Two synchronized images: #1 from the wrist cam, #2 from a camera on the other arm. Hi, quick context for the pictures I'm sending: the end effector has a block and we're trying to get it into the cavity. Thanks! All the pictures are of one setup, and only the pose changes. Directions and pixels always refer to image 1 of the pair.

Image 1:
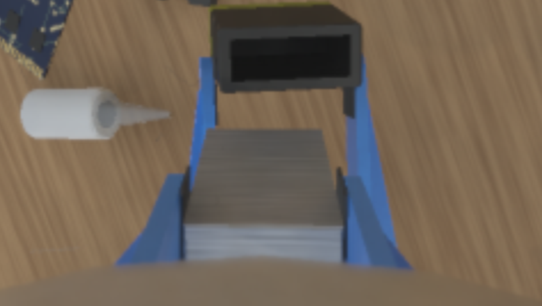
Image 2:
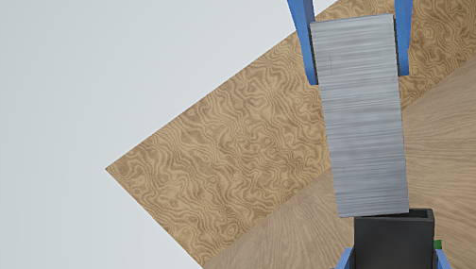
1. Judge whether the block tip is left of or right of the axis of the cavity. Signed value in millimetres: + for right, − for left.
-6.7
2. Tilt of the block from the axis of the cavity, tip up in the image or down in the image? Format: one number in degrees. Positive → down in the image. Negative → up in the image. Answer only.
0
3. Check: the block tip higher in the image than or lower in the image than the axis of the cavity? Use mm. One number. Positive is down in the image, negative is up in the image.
18.6
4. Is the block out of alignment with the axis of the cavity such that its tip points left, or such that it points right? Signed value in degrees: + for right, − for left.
6

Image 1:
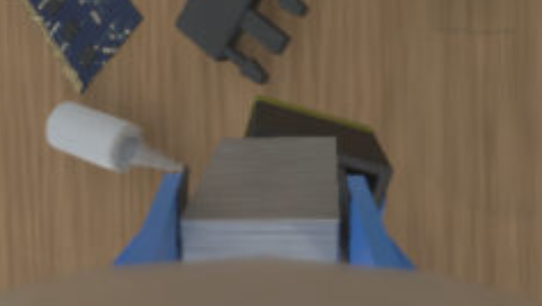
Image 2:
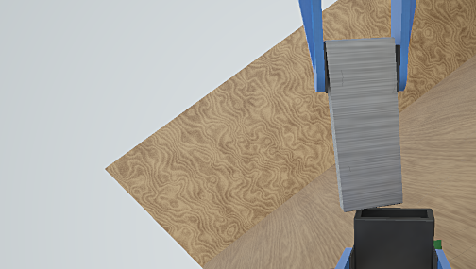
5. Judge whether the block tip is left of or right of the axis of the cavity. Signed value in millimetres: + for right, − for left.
-8.4
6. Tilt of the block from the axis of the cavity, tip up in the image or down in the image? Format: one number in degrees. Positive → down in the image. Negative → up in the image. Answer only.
1
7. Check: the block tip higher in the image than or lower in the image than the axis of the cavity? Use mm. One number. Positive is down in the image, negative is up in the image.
-6.2
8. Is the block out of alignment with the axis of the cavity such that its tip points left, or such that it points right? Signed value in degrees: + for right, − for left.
4

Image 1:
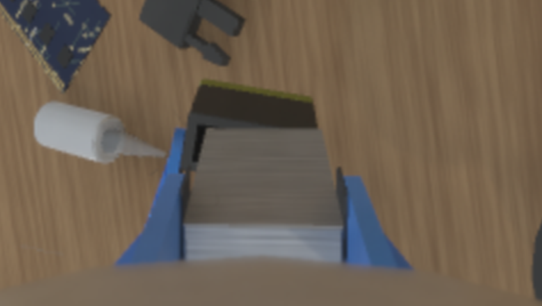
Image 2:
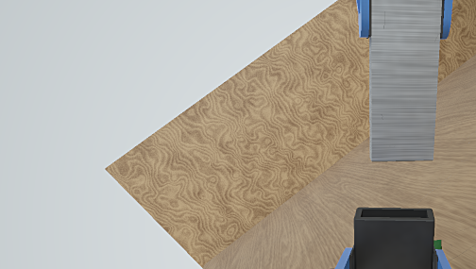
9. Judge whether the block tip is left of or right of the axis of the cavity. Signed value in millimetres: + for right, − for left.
3.7
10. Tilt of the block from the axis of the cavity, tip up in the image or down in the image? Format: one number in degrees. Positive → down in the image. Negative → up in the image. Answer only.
0
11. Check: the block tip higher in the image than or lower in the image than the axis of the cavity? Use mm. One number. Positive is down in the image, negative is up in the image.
-7.4
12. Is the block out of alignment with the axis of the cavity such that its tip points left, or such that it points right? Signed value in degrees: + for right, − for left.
0
